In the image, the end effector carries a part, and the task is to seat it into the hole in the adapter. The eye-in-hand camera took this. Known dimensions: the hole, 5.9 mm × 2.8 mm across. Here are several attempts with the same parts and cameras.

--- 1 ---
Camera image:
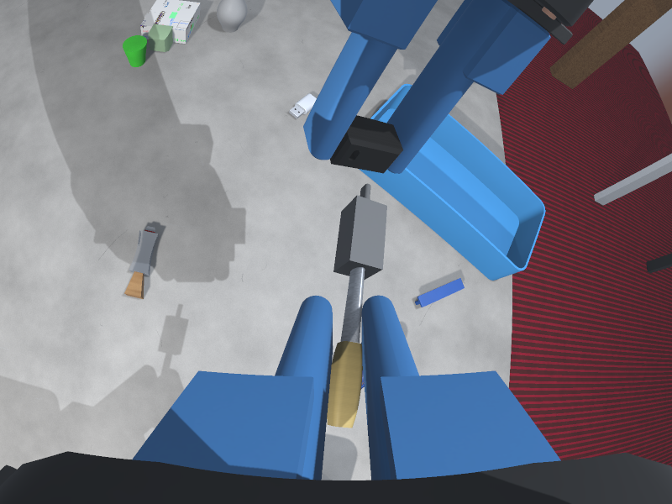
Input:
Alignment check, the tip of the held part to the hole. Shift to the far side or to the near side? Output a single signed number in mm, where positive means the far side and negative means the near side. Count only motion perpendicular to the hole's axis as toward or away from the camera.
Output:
+0.8

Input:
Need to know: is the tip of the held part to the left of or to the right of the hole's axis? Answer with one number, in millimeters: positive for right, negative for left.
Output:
+0.8

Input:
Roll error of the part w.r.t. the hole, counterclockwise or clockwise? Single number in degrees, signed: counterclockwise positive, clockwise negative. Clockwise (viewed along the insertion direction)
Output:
+3
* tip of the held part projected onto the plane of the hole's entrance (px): (356, 153)

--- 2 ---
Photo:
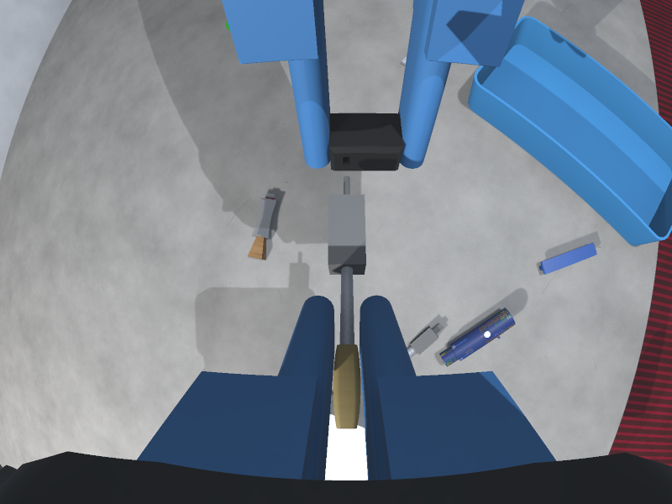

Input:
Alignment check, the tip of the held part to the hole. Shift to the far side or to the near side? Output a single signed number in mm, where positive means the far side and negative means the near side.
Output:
0.0

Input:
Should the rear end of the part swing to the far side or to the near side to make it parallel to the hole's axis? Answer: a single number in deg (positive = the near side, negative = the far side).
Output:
0

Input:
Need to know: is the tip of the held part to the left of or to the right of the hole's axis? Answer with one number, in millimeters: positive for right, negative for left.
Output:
0.0
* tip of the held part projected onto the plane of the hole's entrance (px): (346, 161)

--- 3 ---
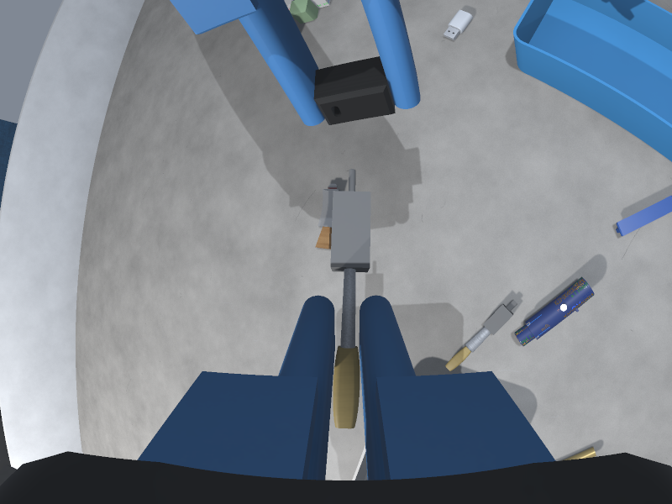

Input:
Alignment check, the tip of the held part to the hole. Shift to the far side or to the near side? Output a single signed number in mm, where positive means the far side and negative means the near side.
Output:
-2.9

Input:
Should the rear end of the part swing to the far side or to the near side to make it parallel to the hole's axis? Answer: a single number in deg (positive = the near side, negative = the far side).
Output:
+9

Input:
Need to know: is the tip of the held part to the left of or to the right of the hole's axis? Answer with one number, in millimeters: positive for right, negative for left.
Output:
+5.2

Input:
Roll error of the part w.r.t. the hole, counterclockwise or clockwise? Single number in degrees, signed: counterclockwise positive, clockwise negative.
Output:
-17
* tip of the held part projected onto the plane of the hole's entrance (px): (351, 116)

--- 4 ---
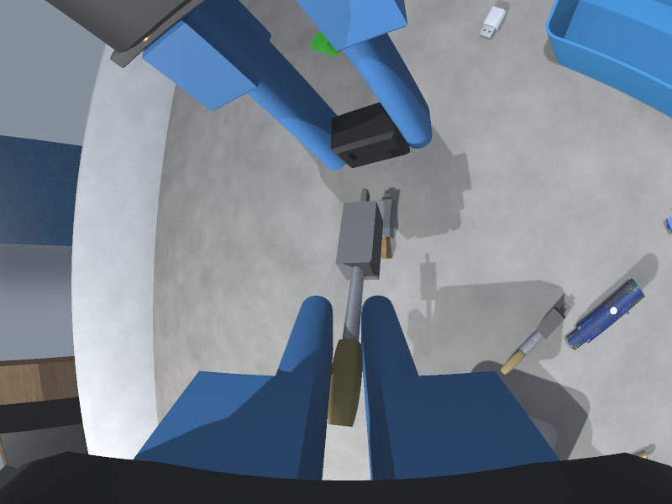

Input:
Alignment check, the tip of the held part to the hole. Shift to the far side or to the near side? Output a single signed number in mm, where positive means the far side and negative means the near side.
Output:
-2.9

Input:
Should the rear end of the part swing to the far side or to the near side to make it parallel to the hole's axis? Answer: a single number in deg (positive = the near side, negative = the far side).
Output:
-11

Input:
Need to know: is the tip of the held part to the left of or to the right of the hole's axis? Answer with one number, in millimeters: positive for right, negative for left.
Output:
+4.2
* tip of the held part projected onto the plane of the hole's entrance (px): (365, 161)

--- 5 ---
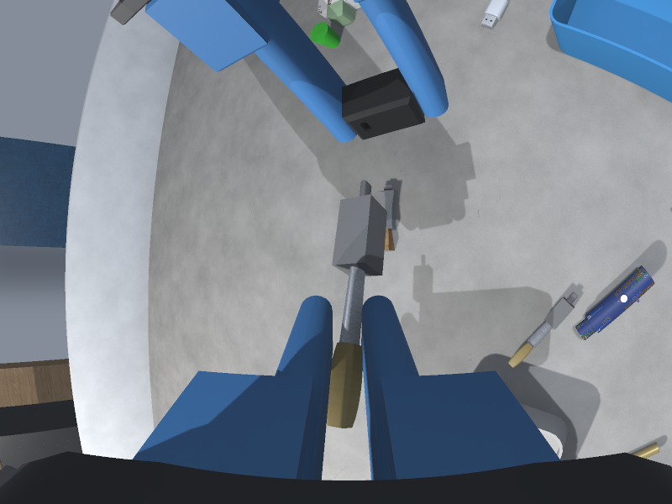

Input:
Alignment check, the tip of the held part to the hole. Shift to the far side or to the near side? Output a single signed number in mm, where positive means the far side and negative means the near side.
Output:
-8.6

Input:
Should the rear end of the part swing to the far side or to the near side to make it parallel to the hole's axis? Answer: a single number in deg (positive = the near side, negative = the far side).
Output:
-3

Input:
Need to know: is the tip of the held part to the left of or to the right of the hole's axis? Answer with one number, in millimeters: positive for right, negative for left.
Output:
-0.7

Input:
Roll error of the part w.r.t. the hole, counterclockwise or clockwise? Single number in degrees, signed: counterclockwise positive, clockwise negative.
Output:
+2
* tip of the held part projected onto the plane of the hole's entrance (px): (364, 141)

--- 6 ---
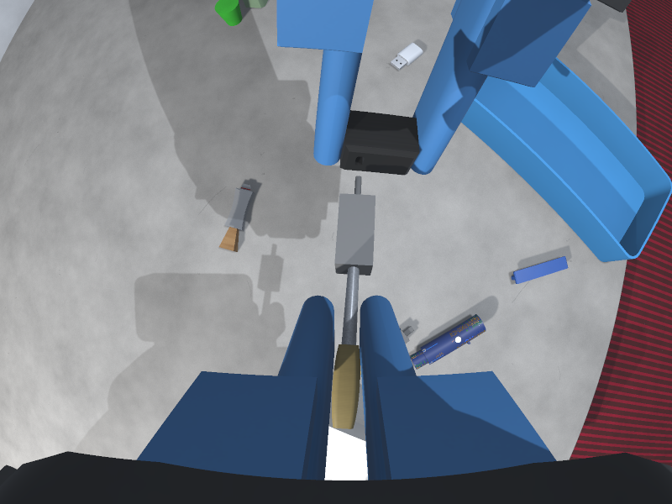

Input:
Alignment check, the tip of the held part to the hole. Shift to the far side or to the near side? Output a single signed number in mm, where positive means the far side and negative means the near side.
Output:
-3.2

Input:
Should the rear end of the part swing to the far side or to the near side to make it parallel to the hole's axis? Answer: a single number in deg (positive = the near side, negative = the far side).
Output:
0

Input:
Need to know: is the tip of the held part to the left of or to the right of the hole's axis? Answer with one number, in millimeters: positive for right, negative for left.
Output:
-0.3
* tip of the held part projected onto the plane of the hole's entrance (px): (358, 165)

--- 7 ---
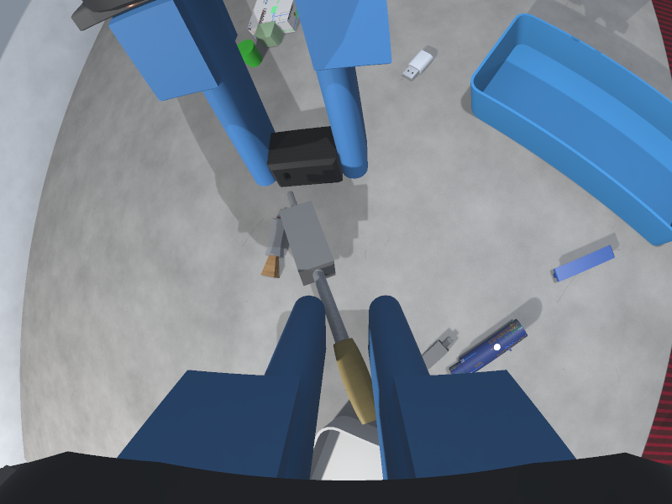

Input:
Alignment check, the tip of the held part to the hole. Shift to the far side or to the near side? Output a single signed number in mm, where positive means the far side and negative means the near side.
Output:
+0.8

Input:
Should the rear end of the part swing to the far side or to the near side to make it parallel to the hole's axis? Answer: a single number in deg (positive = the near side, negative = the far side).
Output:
-8

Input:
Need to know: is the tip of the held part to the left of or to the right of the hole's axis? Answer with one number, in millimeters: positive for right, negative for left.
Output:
+1.7
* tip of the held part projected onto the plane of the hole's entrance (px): (292, 176)

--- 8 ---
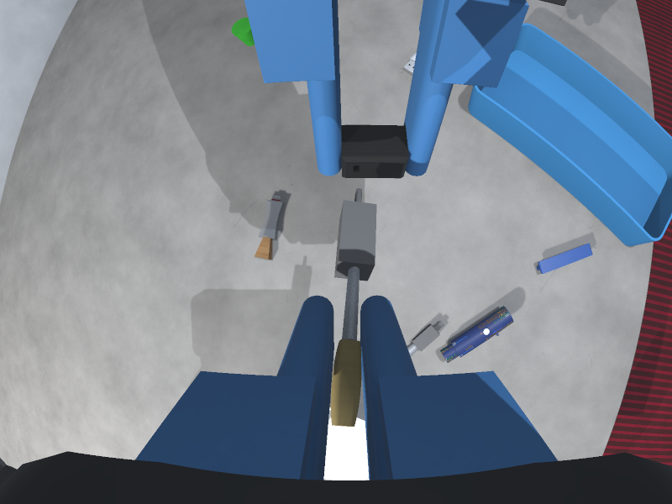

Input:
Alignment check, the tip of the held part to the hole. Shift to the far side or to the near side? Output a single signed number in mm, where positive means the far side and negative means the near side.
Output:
+2.3

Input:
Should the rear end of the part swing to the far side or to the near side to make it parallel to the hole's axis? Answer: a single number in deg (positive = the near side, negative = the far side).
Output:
-11

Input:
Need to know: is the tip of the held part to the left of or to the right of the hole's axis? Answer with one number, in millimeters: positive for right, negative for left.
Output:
+0.5
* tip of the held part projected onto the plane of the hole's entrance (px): (357, 166)
